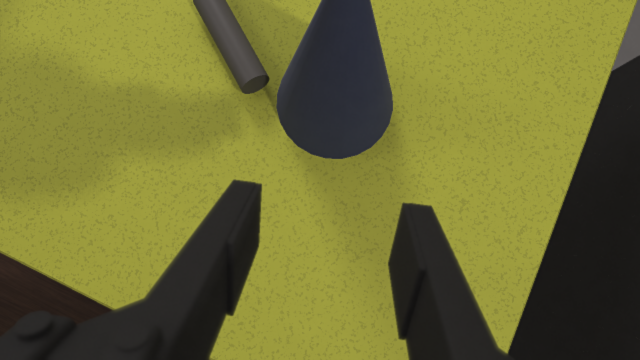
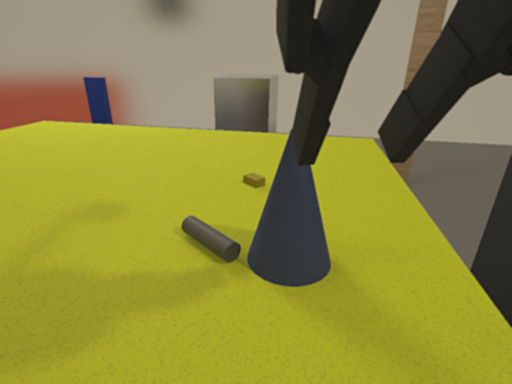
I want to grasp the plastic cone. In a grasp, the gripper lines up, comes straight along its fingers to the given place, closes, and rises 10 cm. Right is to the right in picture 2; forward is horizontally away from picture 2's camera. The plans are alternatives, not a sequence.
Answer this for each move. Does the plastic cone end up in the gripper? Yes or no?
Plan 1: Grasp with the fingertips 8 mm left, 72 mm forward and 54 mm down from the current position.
No
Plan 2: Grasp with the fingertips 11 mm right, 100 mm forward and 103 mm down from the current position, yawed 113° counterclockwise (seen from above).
No
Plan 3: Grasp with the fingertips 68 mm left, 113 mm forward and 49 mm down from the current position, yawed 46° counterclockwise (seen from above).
No
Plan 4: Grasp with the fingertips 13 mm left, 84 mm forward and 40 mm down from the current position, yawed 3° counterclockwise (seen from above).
Yes
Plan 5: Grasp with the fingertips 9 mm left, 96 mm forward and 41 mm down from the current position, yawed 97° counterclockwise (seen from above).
Yes
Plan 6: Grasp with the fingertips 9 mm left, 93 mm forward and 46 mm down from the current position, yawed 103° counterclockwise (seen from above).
Yes
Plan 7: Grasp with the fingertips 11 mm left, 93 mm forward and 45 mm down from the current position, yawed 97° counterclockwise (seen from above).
Yes
